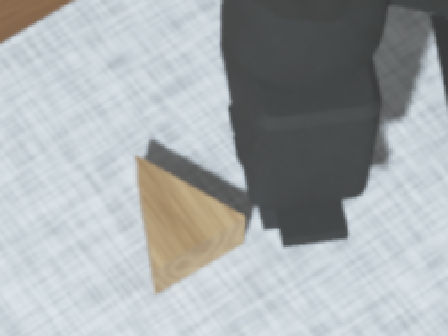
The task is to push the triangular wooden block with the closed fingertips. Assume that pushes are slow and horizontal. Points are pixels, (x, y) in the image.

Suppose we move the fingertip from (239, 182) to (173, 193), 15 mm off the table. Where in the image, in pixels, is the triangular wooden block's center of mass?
(178, 226)

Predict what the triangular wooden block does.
It slides, and turns counterclockwise by about 30° (seen from above).
